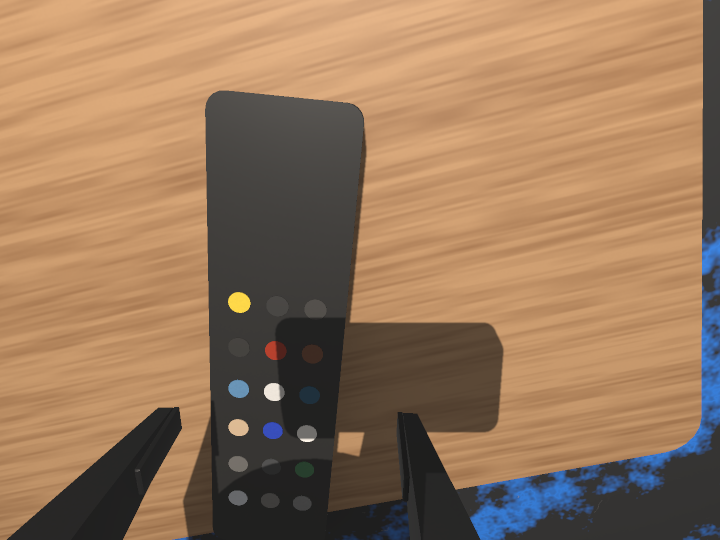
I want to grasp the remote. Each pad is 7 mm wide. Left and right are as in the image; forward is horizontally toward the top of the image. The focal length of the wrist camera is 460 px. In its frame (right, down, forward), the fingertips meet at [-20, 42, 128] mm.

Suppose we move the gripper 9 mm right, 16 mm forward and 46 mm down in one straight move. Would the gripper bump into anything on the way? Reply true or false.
true

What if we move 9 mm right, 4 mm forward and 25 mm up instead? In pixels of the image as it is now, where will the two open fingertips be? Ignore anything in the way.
[176, 471] and [444, 478]
